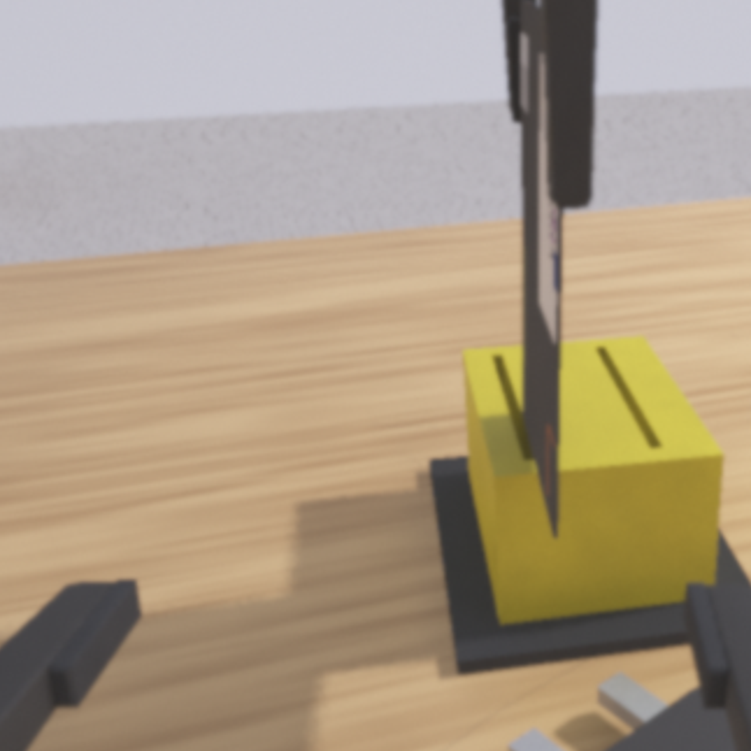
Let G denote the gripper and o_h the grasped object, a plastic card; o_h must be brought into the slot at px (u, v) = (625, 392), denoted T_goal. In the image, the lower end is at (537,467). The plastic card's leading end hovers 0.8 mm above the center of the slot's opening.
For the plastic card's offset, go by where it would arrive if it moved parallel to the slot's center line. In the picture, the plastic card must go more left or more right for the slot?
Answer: More right

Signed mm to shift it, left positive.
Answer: -18.8 mm

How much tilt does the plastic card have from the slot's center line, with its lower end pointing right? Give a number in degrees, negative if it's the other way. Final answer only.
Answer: -1.2

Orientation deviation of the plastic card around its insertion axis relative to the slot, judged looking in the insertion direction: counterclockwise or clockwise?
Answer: clockwise

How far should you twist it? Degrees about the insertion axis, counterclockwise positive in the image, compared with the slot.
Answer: +2.5

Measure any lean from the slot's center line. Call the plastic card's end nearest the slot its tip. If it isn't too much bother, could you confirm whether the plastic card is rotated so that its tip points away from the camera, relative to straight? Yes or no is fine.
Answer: No

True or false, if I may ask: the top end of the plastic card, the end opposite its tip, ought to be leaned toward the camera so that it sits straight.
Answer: True

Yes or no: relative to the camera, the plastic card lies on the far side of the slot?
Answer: No

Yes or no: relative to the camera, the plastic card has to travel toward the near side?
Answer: No

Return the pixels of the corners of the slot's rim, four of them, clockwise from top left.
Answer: (594,347), (605,346), (663,447), (650,448)

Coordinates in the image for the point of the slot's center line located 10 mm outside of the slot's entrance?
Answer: (626,352)

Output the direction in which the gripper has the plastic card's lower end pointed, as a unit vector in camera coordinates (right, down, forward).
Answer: [-0.02, 0.91, 0.42]

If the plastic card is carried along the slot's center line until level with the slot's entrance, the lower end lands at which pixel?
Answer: (538,471)

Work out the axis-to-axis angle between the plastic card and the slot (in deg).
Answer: 2.0°
